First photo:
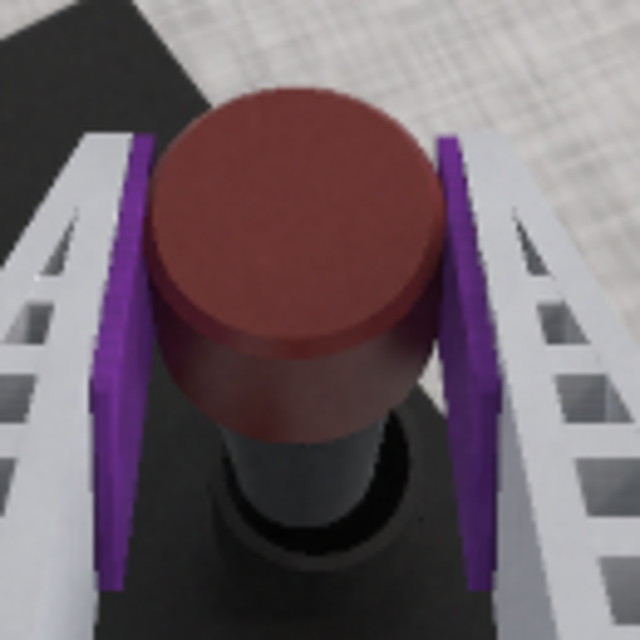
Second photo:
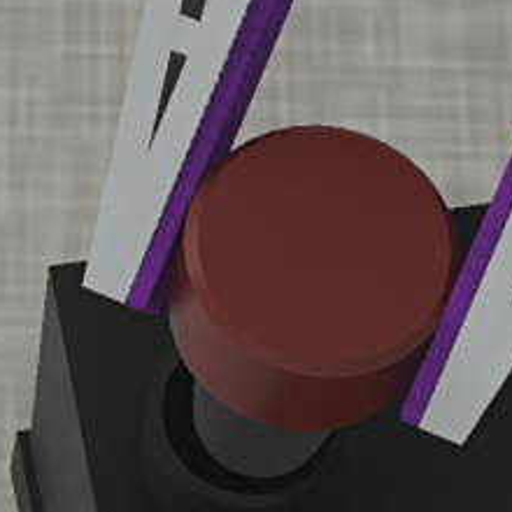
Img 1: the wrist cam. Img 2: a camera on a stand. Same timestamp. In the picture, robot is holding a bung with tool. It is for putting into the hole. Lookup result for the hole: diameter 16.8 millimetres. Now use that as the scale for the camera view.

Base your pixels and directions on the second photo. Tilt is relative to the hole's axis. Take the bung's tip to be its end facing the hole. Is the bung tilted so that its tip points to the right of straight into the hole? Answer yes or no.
no

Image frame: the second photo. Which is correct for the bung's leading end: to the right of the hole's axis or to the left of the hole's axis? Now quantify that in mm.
1 mm right

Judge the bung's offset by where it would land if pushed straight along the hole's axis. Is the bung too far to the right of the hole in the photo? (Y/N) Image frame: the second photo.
Y

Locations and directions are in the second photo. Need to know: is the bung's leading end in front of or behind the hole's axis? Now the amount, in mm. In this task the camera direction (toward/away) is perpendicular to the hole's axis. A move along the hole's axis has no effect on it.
0 mm

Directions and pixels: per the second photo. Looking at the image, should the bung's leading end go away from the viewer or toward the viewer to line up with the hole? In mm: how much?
0 mm

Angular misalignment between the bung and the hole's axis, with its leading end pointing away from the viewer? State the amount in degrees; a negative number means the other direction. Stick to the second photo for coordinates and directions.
0

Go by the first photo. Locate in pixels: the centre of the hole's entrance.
[316, 457]

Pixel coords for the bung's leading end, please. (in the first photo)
[304, 454]

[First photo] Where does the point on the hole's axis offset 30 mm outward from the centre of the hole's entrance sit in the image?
[319, 271]

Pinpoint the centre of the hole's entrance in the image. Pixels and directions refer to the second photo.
[249, 412]

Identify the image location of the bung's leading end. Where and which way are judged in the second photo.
[259, 415]

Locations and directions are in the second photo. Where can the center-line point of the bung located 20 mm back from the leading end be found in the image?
[290, 333]

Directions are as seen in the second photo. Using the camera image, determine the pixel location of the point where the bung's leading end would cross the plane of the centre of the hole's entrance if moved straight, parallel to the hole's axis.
[258, 416]

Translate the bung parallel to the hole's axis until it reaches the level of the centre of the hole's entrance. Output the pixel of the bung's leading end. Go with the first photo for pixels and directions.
[304, 456]

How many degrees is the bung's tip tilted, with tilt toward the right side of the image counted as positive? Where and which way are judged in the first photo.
2°

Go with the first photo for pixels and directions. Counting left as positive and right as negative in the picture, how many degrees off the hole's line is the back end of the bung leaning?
2°
